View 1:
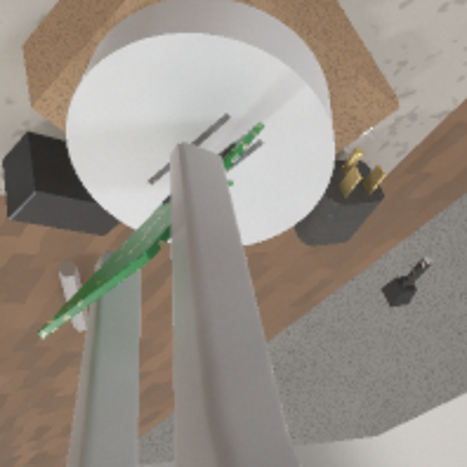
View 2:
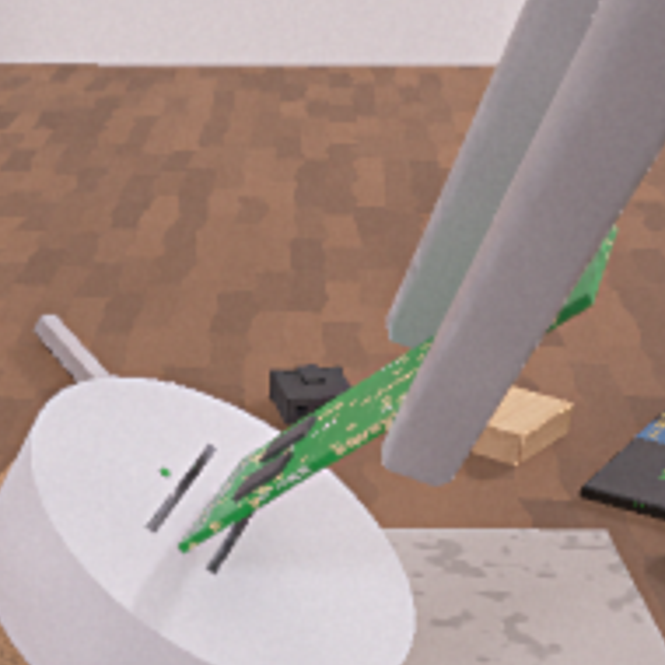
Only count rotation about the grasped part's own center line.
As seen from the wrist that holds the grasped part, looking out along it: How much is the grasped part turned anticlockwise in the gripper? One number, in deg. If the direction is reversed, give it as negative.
-13

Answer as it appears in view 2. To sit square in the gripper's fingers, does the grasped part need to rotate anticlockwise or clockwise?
Anticlockwise

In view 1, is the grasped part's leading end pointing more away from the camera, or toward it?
Away

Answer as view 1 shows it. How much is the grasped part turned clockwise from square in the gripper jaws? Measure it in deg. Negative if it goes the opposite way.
13

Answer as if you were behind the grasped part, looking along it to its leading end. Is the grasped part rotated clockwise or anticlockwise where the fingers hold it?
Clockwise
